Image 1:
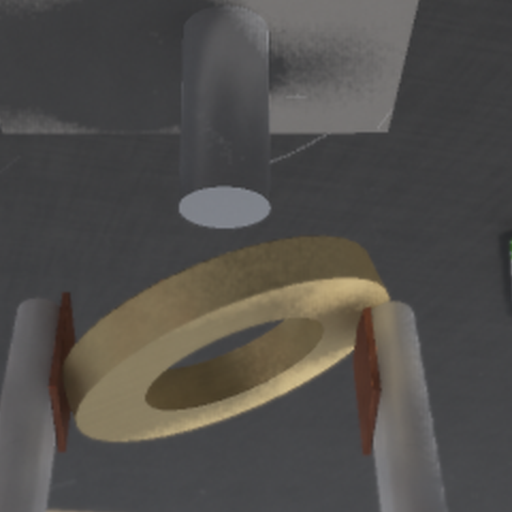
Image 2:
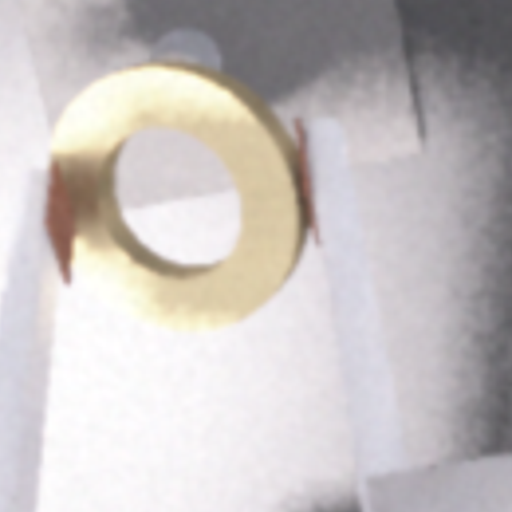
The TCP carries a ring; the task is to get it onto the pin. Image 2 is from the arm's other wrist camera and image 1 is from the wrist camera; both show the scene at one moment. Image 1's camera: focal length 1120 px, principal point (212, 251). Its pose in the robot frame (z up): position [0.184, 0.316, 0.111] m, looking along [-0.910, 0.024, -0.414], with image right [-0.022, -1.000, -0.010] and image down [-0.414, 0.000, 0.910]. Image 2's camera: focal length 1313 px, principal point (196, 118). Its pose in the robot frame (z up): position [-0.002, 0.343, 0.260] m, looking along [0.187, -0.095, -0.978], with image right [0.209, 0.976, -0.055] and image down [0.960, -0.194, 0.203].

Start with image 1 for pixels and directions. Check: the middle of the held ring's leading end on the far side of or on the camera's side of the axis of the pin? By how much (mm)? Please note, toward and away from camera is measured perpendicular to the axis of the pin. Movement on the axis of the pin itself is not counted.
12.0 mm to the camera's side
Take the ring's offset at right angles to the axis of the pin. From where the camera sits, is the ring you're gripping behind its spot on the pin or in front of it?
In front
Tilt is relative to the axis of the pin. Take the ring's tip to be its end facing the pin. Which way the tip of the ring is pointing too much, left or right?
It points too much to the left.
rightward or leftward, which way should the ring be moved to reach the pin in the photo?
rightward
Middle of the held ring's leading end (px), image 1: (218, 324)
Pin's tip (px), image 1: (224, 208)
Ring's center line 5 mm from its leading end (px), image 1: (232, 358)
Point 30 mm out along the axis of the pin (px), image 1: (223, 404)
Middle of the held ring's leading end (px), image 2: (184, 191)
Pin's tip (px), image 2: (174, 92)
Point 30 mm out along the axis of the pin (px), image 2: (160, 128)
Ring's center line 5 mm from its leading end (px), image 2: (170, 201)
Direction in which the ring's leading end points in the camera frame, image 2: [0.41, -0.27, 0.87]
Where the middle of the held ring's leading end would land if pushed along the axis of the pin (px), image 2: (192, 158)
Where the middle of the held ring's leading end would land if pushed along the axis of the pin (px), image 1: (219, 169)
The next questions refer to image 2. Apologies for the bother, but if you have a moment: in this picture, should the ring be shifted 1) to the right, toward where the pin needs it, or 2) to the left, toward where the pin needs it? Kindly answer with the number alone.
2
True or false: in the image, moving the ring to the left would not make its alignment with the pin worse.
True
